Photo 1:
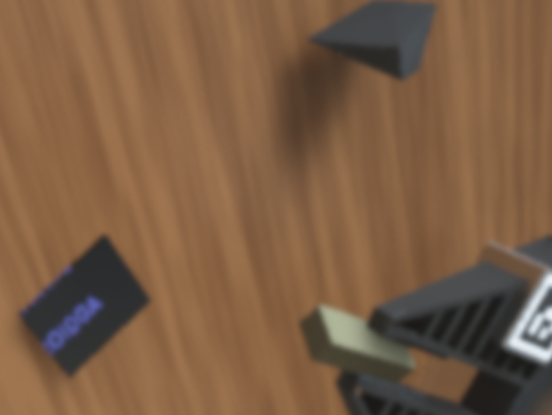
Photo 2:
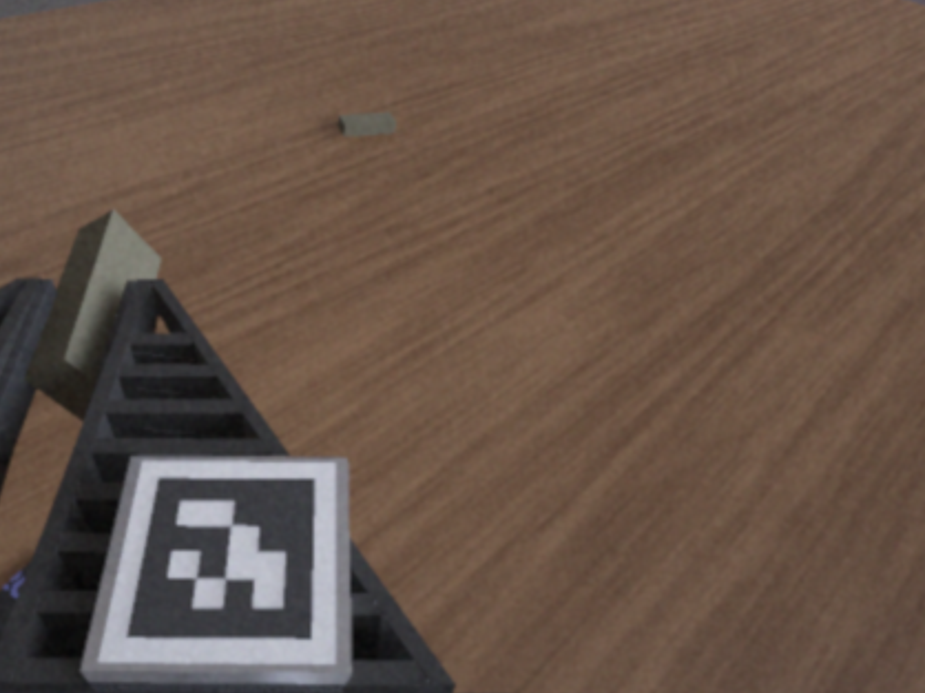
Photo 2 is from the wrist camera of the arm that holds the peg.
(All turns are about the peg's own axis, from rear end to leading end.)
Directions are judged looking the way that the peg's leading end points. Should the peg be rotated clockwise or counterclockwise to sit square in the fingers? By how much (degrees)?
Clockwise, 30 degrees

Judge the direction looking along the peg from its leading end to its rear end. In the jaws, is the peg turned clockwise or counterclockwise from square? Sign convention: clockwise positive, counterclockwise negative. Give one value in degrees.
30

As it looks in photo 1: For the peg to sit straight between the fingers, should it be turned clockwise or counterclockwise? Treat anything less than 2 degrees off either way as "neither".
Counterclockwise

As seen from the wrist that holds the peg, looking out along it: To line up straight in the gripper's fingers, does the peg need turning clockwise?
Yes
